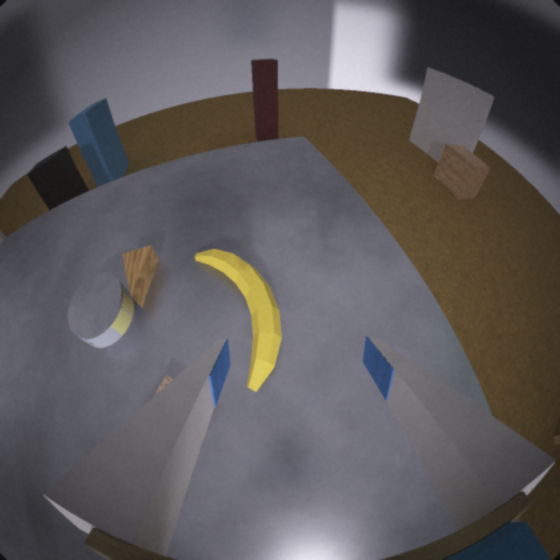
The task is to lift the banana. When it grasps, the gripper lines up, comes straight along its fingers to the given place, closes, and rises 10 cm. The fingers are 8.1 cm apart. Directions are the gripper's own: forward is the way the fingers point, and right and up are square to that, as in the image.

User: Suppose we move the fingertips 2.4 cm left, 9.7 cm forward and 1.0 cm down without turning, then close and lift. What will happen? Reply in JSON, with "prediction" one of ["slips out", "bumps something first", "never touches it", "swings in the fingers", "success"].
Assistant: {"prediction": "success"}
